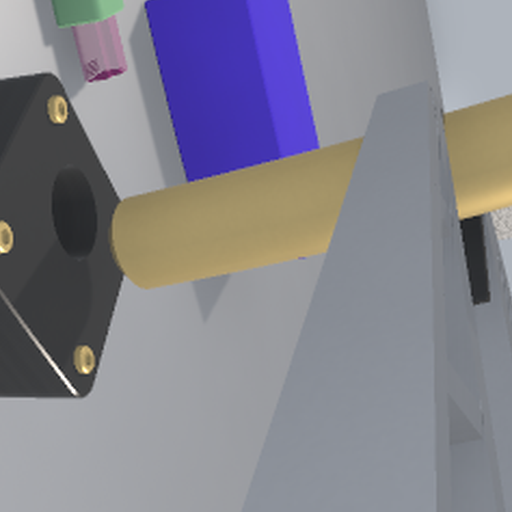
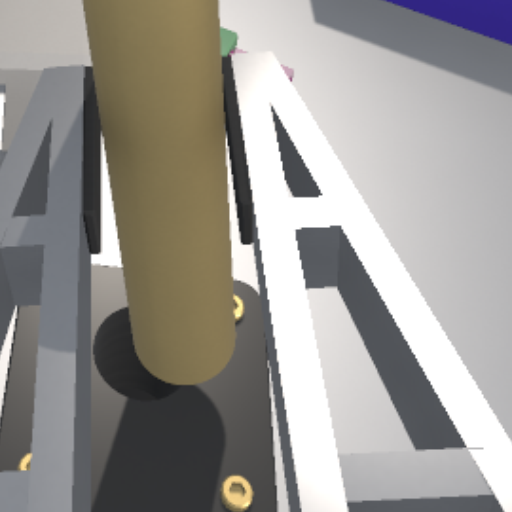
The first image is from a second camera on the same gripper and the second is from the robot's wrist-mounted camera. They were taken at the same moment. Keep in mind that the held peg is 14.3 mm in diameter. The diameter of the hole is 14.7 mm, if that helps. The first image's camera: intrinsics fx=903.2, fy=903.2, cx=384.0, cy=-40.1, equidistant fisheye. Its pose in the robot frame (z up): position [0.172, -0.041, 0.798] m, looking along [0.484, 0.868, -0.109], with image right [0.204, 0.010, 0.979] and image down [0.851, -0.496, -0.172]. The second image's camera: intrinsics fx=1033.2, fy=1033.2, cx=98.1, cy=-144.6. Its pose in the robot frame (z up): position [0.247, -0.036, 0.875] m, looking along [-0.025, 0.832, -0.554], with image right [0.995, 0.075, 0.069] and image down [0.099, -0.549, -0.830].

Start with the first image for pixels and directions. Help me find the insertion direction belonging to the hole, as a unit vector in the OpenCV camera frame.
[-0.98, 0.17, 0.11]
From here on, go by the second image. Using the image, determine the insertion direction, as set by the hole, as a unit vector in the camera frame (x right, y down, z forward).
[-0.07, 0.83, 0.55]
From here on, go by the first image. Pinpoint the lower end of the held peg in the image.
(128, 245)
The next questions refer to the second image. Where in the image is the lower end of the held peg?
(185, 342)
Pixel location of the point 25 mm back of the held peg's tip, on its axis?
(173, 232)
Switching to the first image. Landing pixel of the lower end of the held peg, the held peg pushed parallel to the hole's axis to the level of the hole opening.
(84, 248)
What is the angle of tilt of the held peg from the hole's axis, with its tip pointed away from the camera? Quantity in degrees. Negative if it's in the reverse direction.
7.6
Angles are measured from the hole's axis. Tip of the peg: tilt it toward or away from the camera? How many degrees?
Toward, 7.6°
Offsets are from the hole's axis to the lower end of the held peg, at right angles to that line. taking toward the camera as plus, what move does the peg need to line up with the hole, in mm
+1.8 mm
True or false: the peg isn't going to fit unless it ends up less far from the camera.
True
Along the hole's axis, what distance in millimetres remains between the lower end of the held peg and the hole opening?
7.6 mm
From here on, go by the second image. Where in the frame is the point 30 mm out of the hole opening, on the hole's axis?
(164, 221)
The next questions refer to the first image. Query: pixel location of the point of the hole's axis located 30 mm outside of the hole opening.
(260, 193)
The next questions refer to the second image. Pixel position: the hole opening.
(142, 351)
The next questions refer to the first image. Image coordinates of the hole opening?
(75, 212)
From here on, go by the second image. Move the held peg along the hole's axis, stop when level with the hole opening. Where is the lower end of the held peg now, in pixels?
(178, 372)
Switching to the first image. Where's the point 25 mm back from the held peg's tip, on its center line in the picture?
(275, 212)
